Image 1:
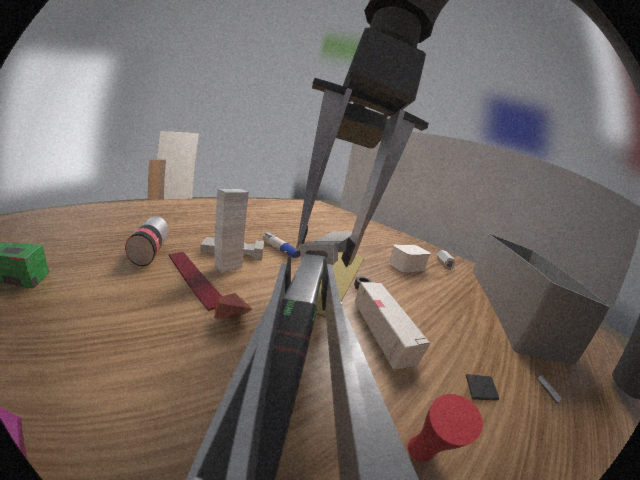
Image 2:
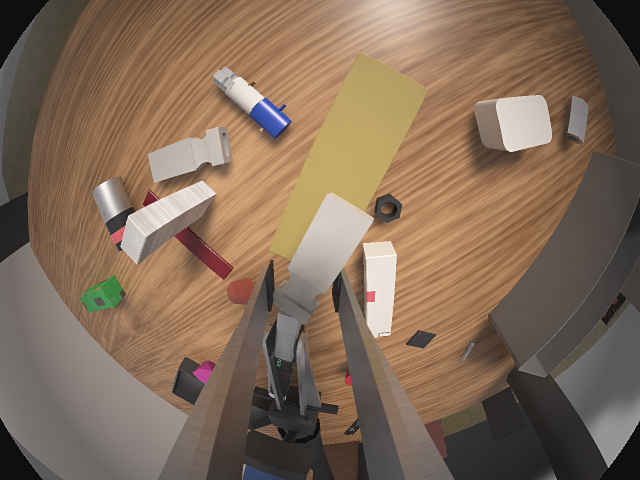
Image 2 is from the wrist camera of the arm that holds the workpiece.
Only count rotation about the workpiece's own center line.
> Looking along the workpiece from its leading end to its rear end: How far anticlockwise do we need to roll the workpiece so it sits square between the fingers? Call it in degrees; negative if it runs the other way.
-23.7
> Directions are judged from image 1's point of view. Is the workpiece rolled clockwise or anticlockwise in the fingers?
Anticlockwise
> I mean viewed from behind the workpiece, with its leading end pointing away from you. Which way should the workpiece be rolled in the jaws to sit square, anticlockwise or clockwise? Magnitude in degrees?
Anticlockwise, 23.7°
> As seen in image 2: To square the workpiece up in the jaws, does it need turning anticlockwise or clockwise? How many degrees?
Anticlockwise, 23.7°
